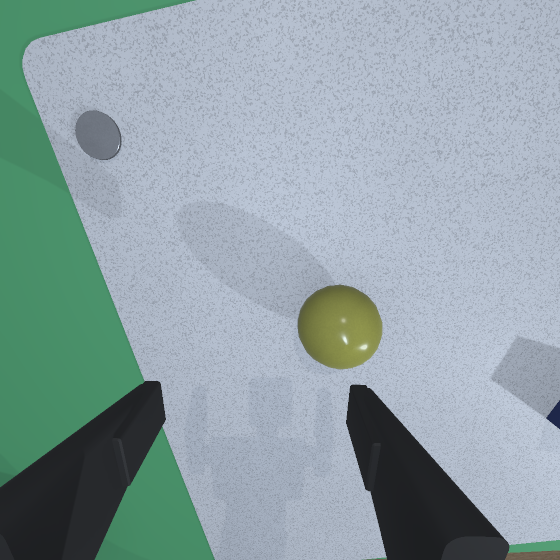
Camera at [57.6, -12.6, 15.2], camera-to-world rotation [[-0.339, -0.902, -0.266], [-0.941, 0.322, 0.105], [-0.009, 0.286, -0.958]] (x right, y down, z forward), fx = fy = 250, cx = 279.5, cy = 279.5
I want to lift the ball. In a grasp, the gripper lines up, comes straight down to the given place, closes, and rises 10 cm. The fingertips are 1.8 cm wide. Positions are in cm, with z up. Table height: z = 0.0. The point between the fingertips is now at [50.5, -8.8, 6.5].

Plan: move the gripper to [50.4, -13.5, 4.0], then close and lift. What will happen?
It slips out of the fingers as they lift.

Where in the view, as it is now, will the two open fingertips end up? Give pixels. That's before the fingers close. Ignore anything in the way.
[270, 338] and [425, 341]

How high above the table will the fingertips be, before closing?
4.0 cm

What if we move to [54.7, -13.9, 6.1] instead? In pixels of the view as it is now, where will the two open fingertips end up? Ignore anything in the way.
[236, 268] and [445, 271]

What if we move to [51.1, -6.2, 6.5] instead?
[102, 406] and [284, 409]

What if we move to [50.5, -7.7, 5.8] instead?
[148, 394] and [318, 398]

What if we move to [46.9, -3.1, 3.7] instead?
[126, 437] and [257, 440]

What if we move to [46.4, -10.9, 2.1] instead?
[254, 389] and [378, 391]

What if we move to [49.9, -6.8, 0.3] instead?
[182, 347] and [297, 349]

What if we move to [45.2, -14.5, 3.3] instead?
[318, 402] and [453, 405]
